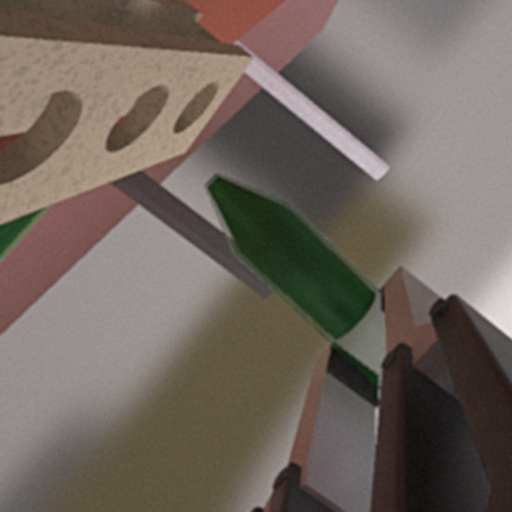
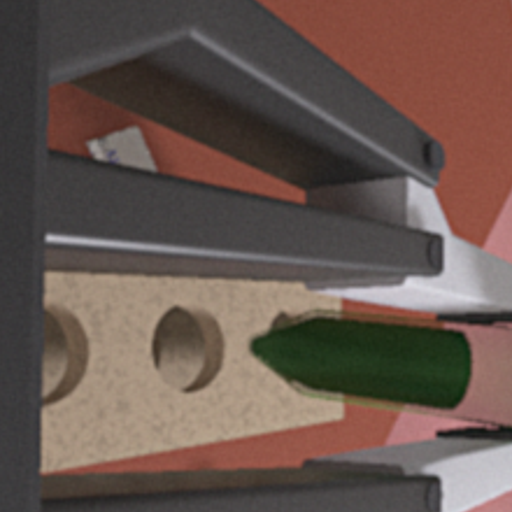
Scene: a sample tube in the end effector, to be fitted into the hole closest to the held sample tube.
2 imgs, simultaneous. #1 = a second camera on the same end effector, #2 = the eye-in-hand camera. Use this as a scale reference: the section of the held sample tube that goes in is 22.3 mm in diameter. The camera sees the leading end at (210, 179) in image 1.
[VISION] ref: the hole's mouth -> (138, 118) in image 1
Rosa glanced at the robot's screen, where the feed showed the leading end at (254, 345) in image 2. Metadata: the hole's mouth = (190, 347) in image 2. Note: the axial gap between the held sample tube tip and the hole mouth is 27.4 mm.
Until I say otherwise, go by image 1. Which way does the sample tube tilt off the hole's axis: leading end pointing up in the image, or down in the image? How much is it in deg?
Up, 6°
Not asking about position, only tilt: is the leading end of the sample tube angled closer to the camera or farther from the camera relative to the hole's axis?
Closer
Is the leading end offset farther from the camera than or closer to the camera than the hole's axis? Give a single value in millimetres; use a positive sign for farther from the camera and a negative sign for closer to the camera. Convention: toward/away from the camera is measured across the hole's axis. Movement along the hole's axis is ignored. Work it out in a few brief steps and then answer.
Image 1: leading end at (210, 179), hole at (138, 118)
Image 2: leading end at (254, 345), hole at (190, 347)
Let g be the gap along the axis, d the offset away from image 1's camera, and s the offset downward in image 1
s ≈ 1.2 mm
In image 1 it looks 24.9 mm out along the axis: 0.95 g + 0.3 d = 24.9
In image 2 it looks 15.3 mm out along the axis: 0.67 g + 0.69 d - 0.28 s = 15.3
Solving: g = 27.5 mm, d = -4.0 mm
Answer: -4.0
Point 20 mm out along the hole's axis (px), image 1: (194, 162)
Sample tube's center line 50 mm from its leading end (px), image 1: (332, 294)
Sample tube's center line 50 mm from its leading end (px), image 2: (418, 365)
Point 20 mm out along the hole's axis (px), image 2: (244, 347)
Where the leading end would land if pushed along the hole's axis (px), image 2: (178, 346)
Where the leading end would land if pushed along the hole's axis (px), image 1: (132, 118)
